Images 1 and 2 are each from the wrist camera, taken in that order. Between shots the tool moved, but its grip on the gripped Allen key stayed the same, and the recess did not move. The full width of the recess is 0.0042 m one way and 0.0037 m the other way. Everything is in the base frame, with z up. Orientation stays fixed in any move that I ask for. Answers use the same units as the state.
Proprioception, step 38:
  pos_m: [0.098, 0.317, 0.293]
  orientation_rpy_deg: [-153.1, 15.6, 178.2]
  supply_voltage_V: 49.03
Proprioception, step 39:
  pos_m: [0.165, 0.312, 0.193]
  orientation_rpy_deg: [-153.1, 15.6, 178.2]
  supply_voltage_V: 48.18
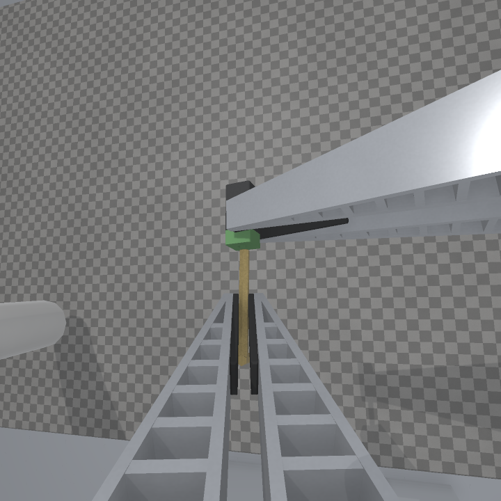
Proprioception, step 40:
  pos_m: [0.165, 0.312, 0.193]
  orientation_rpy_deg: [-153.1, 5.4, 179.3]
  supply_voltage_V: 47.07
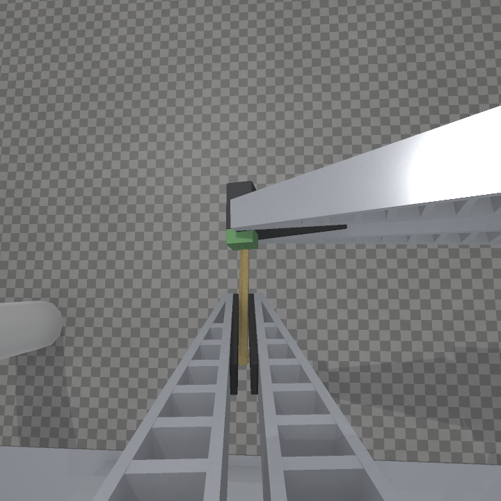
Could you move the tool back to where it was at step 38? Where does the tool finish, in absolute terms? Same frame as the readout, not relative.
[0.098, 0.317, 0.293]
